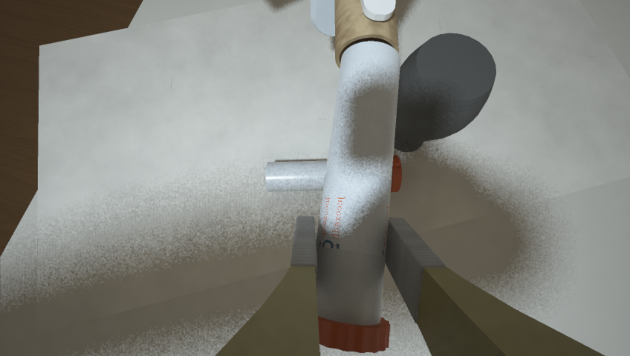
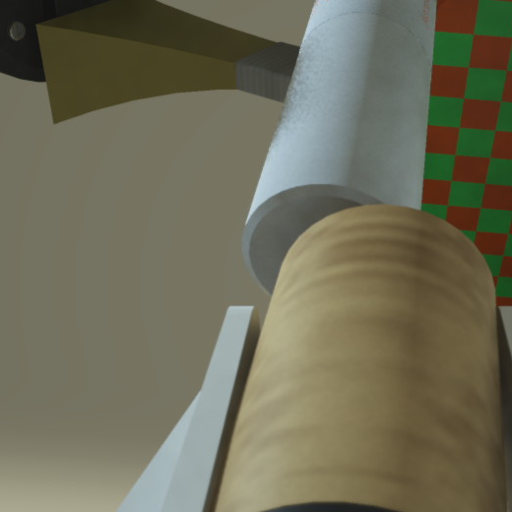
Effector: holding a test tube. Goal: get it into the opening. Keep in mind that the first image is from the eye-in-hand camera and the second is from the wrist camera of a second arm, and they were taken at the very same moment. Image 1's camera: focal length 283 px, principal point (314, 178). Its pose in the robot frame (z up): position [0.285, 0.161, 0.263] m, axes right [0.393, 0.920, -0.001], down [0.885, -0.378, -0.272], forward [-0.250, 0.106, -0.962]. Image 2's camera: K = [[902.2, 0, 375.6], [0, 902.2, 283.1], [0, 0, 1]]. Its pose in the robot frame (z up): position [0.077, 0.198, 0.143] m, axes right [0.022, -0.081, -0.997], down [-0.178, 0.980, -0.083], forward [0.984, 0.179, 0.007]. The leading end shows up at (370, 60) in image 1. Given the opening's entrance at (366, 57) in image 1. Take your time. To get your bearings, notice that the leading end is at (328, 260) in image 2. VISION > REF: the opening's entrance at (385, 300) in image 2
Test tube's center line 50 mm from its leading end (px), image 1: (359, 162)
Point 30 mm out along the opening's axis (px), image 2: (397, 200)
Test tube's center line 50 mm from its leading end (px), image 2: (359, 95)
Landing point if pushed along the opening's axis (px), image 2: (320, 293)
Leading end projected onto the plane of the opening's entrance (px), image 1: (369, 44)
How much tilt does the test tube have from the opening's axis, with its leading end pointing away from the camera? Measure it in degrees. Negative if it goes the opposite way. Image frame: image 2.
+7.4
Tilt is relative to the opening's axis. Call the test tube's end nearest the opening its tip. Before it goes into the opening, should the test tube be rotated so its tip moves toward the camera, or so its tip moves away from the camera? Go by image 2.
It should be rotated so its tip moves toward the camera.
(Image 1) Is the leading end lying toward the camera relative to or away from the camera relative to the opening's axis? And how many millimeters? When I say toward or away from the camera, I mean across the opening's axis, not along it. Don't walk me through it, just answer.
Toward, 9 mm
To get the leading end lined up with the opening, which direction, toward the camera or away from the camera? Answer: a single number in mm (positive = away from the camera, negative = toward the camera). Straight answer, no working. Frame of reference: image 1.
+9
